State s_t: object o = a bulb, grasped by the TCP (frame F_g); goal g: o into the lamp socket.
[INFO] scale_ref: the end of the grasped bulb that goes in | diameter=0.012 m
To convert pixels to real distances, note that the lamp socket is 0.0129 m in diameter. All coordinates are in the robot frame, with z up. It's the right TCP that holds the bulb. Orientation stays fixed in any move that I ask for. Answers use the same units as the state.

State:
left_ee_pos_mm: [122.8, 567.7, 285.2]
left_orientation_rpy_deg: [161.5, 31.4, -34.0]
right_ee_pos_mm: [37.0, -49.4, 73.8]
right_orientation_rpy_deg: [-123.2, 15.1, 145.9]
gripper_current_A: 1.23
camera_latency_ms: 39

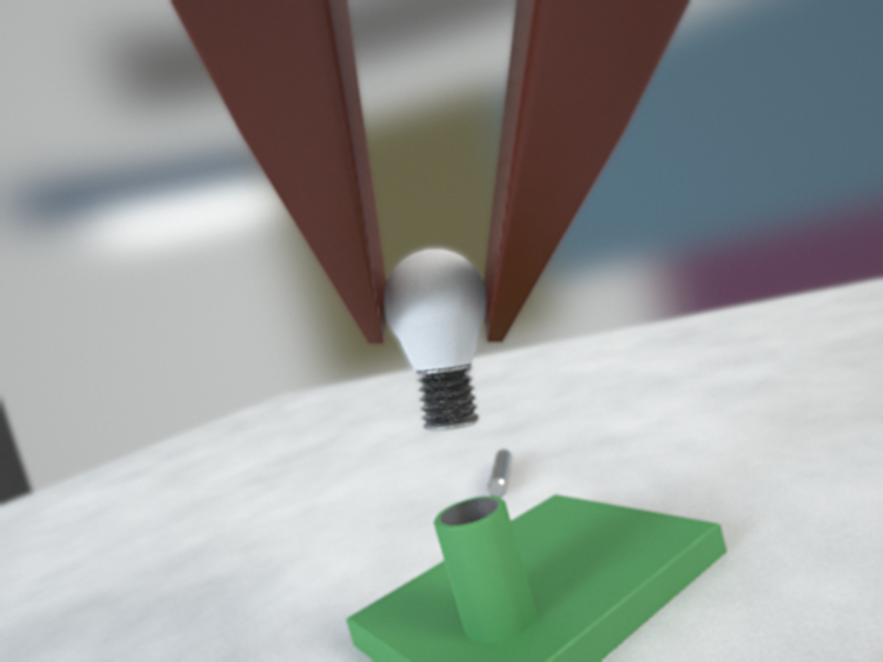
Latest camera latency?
39 ms
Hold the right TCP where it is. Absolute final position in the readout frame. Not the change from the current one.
[37.0, -49.4, 73.8]
